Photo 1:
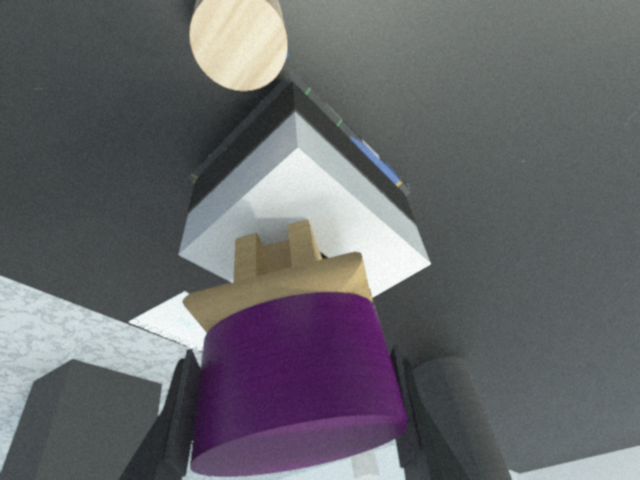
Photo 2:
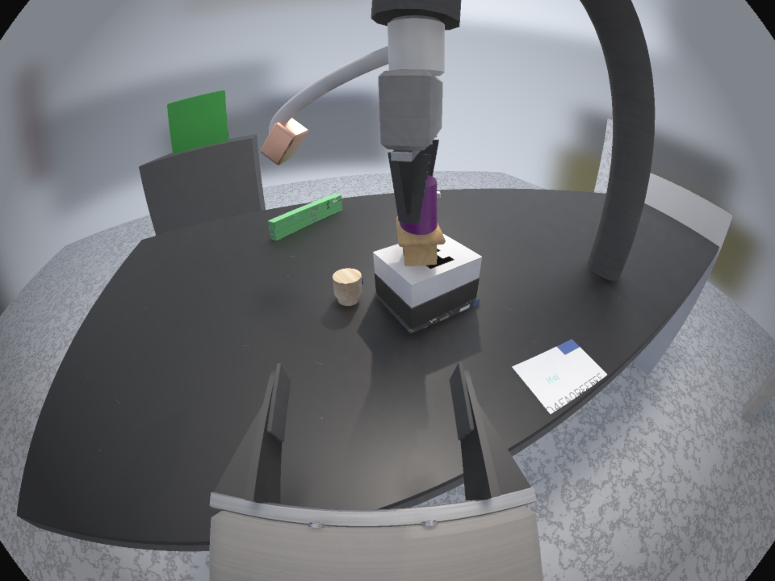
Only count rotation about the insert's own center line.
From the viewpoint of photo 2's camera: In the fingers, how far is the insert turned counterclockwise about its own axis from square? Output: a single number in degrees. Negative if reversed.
+15
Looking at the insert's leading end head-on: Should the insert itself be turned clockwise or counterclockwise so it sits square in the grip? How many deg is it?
Counterclockwise, 15 degrees
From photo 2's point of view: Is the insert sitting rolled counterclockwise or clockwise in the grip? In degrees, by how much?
Counterclockwise, 15 degrees
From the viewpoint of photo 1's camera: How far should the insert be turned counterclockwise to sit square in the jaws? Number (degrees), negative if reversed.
-15
